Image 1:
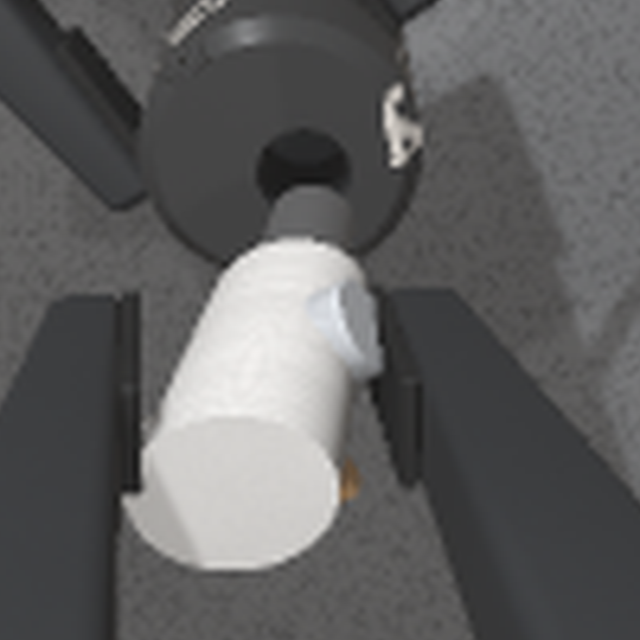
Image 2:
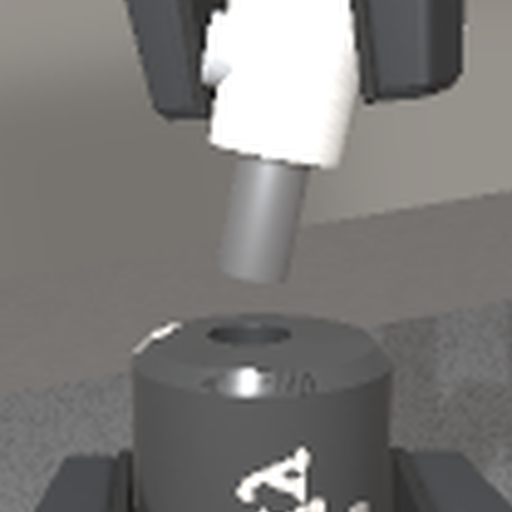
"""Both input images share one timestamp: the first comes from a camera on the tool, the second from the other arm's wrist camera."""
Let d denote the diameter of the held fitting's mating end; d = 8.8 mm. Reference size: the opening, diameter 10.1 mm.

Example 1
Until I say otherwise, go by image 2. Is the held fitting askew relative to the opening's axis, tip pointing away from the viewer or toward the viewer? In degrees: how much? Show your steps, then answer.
If it were straight, the held fitting would be seen about 78° from end-on
It's seen about 80° from end-on
Its rear end leans 80 - 78 = 2° away from the viewer, so its tip points toward the viewer
Final answer: Toward, 2°

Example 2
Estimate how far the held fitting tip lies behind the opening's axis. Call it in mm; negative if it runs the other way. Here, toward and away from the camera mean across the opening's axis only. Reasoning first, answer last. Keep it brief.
Image 2: tip at (251, 275), opening at (249, 334)
Image 1: tip at (314, 220), opening at (303, 174)
Let g be the gap along the axis, d the offset away from image 2's camera, and s the offset to the right in image 2
s ≈ 0.3 mm
In image 2 it looks 7.2 mm out along the axis: 0.97 g + 0.25 d = 7.2
In image 1 it looks 4.8 mm out along the axis: 0.39 g + 0.76 d + 0.52 s = 4.8
Solving: g = 6.7 mm, d = 2.7 mm
Final answer: 2.7

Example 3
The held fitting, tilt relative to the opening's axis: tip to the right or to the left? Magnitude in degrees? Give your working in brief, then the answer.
Tip at (251, 275)
30 mm back along its center line: (299, 29)
If it were straight, that would be at (250, 25)
The difference has a component of 49.0 px to the right
At about 8.44 px/mm, that's 49.0 / 8.44 = 5.8 mm
Its rear end leans asin(5.8 / 30) = 11° that way, so its tip points to the left
Final answer: Left, 11°

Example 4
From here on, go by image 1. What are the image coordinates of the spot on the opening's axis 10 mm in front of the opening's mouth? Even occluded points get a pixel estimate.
(303, 211)

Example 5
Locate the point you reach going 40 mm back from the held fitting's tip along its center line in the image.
(238, 467)

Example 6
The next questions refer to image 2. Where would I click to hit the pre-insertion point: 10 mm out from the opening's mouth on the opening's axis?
(249, 252)

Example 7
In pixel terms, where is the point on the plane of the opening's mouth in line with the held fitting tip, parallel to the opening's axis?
(252, 328)

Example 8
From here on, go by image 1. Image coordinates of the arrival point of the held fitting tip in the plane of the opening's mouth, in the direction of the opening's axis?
(314, 194)

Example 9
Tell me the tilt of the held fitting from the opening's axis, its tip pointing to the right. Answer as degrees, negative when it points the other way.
9

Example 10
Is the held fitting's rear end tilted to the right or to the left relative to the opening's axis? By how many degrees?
Left, 9°
